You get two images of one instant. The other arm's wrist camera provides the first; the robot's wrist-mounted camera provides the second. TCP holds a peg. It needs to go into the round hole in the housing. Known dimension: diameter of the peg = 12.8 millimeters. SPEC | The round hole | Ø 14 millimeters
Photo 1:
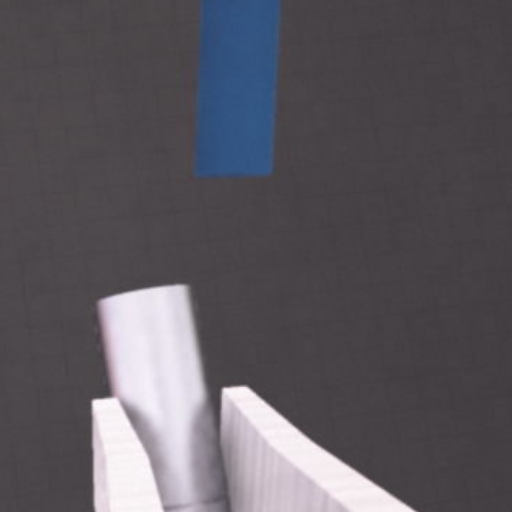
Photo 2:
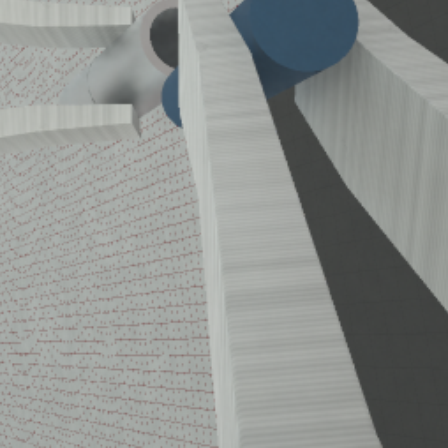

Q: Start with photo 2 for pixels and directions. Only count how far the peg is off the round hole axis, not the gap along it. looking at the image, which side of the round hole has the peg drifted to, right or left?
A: left
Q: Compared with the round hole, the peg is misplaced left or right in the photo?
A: Left
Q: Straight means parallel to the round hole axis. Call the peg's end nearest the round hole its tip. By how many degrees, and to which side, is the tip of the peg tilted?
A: 13° to the right
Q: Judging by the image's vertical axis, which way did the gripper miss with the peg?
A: Down
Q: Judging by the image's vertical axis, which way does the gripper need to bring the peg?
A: Up
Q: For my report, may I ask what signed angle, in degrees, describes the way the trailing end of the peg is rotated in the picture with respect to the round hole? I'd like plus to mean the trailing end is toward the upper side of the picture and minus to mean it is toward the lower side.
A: -7°
